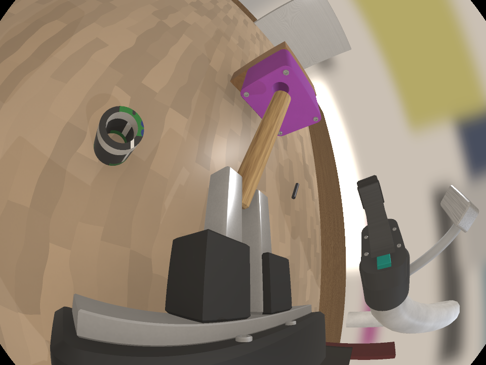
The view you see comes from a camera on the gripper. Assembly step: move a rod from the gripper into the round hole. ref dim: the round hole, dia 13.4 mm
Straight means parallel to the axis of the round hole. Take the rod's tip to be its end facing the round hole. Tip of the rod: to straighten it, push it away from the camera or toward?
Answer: Away

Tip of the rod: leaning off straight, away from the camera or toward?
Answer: Toward

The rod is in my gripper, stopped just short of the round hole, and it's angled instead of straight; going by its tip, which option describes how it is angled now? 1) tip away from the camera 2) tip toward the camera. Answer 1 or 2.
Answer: 2

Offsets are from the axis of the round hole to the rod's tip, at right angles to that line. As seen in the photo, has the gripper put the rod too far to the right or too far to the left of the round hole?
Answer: It has put it too far to the right.

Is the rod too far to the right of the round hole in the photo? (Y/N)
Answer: Y

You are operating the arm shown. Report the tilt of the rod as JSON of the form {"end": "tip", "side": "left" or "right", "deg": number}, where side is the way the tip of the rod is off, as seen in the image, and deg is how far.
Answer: {"end": "tip", "side": "right", "deg": 16}

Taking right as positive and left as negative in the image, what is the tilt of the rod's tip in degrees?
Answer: 16°

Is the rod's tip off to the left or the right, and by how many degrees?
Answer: The right, 16°
